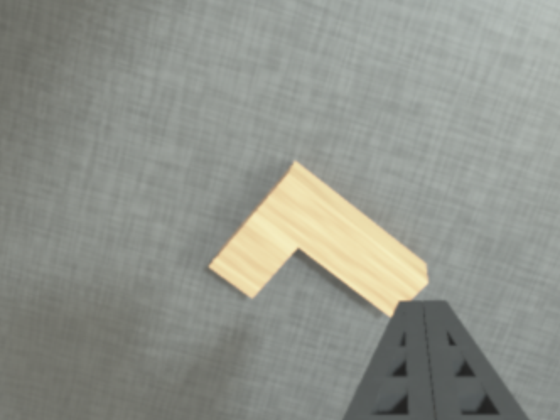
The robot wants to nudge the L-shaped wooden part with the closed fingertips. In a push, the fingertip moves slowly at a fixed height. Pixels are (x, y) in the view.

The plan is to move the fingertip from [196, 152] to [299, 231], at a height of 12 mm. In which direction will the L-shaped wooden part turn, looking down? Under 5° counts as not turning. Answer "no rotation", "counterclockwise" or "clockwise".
no rotation
